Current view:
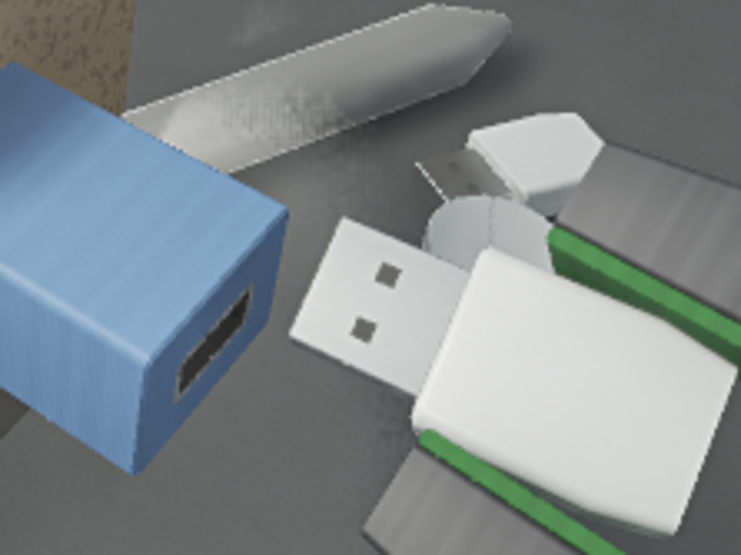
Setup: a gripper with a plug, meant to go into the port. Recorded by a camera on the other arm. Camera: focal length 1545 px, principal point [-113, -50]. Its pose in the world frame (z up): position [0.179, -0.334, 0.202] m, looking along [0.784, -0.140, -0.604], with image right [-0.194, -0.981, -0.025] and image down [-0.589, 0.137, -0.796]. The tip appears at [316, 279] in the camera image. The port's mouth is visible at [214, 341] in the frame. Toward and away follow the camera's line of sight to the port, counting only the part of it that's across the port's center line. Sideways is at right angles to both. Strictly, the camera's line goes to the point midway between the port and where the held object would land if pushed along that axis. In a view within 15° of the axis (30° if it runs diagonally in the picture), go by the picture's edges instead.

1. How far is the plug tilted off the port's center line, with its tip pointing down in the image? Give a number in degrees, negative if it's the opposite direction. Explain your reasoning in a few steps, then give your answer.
Tip at [316, 279]
30 mm back along its center line: [666, 439]
If it were straight, that would be at [654, 467]
The difference has a component of 32.1 px up in the image
At about 12.42 px/mm, that's 32.1 / 12.42 = 2.6 mm
Its rear end leans asin(2.6 / 30) = 5° that way, so its tip points down in the image
So: 5
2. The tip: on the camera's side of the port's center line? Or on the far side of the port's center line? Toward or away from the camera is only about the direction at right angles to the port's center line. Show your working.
Tip at [316, 279], port at [214, 341]
Gap along the axis ≈ 8.8 mm
Pushed straight in, it lands at [231, 232]
Its miss has a component of 37.8 px towards the camera
Scale that way ≈ 3.0 px/mm
Offset = 37.8 / 3.0 = 12.6 mm
So: camera's side
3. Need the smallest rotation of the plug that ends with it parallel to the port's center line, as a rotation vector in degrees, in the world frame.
[0, 0, -7]
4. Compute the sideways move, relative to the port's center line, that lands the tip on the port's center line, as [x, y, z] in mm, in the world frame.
[0.1, -0.1, -16.0]
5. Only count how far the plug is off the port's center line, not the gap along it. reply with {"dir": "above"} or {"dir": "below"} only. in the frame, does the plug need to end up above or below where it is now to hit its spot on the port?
{"dir": "below"}
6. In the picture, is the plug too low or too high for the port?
It's too high in the picture.
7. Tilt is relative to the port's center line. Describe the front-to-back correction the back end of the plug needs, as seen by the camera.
Leaning toward the camera
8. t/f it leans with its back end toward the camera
false
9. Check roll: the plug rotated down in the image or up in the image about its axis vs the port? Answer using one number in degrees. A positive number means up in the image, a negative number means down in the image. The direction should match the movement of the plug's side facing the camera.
-33
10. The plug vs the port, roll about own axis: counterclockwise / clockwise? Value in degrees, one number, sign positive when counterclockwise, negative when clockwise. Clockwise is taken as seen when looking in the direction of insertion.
33
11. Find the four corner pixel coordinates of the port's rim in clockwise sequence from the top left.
[249, 288], [244, 320], [177, 396], [182, 365]
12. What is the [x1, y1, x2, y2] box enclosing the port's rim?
[177, 288, 249, 396]
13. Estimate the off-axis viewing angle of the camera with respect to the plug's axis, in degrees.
81 deg
